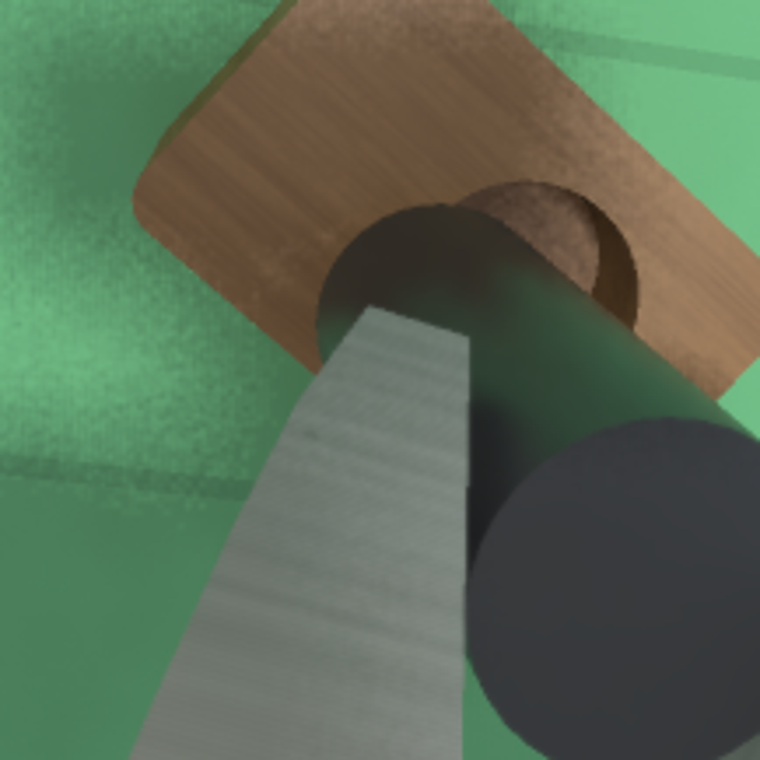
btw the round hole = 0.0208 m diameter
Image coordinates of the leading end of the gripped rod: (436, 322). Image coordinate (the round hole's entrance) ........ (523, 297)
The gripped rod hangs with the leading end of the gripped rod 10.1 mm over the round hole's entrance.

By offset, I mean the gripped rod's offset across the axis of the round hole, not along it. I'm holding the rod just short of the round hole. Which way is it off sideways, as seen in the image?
Left.
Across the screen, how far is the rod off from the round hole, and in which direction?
8.5 mm to the left
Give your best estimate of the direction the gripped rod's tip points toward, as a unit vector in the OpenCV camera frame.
[-0.24, -0.23, 0.94]
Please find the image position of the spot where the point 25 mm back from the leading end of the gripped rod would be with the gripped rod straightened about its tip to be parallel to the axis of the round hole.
(463, 391)
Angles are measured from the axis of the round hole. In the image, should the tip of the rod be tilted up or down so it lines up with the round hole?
down
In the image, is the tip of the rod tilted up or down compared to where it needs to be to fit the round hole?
up
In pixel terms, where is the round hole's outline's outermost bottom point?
(524, 411)
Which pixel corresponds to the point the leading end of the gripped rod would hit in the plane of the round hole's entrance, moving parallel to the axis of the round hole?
(427, 300)
